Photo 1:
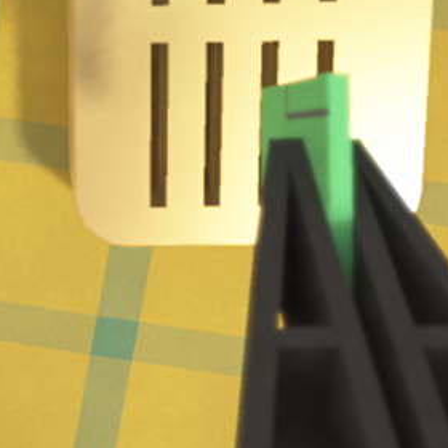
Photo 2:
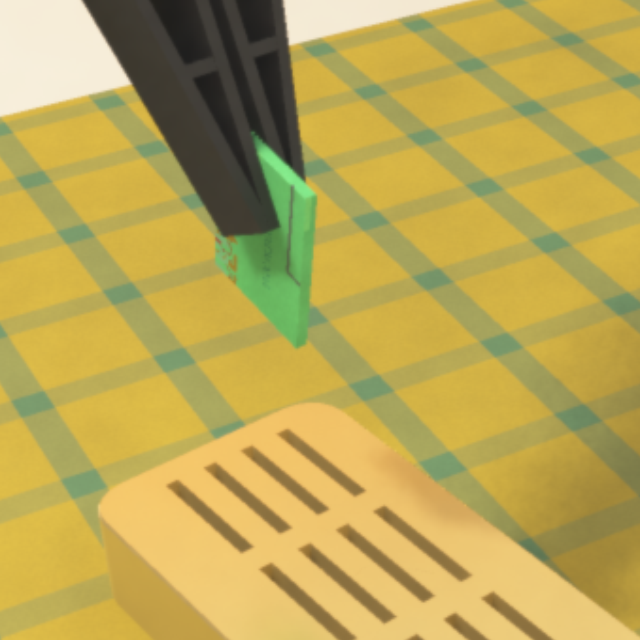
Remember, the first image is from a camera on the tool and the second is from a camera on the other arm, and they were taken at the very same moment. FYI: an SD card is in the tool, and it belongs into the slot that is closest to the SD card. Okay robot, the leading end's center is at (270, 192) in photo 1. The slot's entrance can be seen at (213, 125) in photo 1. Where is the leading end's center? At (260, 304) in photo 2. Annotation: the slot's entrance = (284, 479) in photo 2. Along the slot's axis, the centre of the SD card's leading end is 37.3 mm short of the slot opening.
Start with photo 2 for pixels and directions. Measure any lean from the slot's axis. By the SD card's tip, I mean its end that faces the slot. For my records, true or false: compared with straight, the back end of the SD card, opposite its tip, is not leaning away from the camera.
True
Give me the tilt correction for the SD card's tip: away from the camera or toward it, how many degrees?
Toward the camera, 12°
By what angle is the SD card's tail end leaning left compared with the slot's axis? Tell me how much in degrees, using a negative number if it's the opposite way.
-6
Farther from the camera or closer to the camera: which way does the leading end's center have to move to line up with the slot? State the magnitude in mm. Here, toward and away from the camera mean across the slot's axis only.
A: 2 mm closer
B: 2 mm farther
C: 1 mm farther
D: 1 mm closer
C
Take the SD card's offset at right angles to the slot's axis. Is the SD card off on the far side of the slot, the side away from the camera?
No
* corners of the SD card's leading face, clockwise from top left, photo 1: (260, 89), (278, 88), (280, 296), (262, 296)
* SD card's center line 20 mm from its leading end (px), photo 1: (310, 199)
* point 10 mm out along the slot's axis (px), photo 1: (224, 141)
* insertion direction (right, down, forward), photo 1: [0.04, -0.24, 0.97]
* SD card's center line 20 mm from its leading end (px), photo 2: (264, 212)
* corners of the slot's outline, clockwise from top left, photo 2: (240, 450), (252, 444), (330, 509), (317, 515)
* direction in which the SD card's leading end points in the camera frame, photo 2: [-0.12, 0.71, 0.70]
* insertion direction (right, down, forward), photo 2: [0.02, 0.83, 0.56]
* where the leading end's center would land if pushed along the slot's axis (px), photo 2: (278, 482)
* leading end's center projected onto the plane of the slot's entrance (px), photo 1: (221, 124)
